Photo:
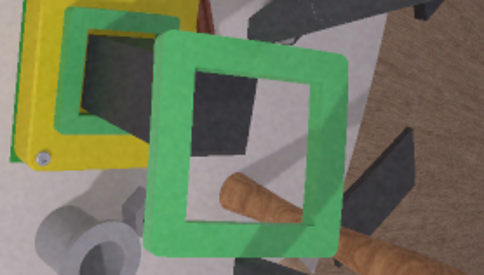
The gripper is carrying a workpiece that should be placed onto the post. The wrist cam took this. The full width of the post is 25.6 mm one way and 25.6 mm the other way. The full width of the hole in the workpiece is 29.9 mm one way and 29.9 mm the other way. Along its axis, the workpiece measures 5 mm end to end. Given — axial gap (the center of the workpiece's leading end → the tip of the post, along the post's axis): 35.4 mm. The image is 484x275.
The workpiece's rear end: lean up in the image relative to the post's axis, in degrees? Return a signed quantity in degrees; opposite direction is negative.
11

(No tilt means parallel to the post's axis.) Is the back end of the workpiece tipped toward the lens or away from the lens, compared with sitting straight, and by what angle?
Toward the lens, 18°

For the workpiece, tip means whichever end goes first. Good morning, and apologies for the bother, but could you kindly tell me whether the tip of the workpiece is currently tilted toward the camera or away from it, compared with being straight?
Away

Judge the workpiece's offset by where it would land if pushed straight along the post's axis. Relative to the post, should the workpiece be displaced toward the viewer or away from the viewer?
Away from the viewer

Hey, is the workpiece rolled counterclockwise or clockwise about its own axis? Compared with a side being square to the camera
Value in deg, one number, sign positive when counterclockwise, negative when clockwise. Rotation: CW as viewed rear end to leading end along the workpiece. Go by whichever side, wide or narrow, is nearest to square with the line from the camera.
-3

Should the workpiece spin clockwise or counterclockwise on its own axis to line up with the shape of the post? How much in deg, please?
Counterclockwise, 3 deg

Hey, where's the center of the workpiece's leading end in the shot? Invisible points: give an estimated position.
[247, 149]

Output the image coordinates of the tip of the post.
[222, 113]

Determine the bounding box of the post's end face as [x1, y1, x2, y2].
[184, 71, 258, 152]

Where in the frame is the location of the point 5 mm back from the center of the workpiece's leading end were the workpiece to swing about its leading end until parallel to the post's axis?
[262, 156]
